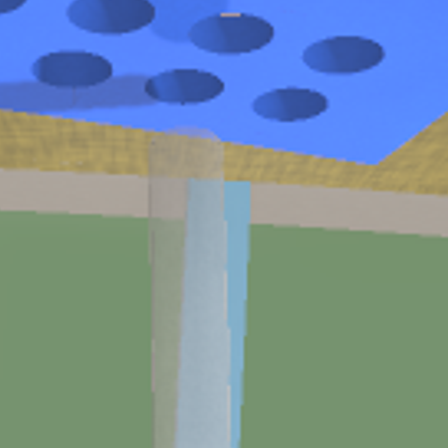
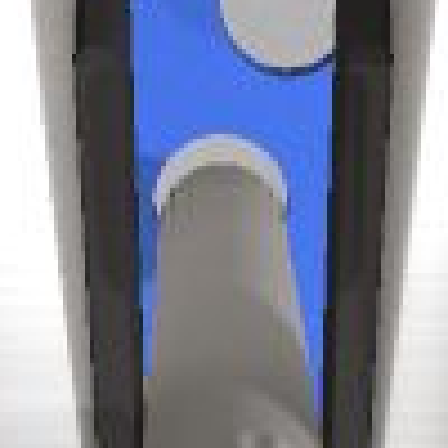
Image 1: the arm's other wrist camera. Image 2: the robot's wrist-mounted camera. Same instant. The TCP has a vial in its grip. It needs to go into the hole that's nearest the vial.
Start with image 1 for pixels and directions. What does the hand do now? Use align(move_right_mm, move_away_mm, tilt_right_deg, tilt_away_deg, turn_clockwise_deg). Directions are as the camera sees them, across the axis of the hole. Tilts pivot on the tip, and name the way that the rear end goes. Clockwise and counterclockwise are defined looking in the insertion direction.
align(0.0, -0.2, 0, 0, 0)
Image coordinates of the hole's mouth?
(184, 87)
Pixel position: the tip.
(185, 140)
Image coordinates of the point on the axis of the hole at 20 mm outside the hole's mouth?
(187, 239)
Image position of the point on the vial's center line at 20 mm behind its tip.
(189, 297)
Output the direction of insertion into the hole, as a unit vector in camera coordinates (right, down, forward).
[-0.01, -0.97, 0.24]
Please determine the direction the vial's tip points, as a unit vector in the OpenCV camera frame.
[-0.01, -0.97, 0.24]
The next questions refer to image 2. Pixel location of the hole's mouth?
(221, 205)
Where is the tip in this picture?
(221, 226)
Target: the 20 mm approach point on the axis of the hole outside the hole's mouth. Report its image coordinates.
(223, 258)
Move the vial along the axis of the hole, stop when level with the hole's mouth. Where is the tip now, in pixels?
(221, 208)
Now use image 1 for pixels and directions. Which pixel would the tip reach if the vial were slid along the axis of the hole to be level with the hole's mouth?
(184, 88)
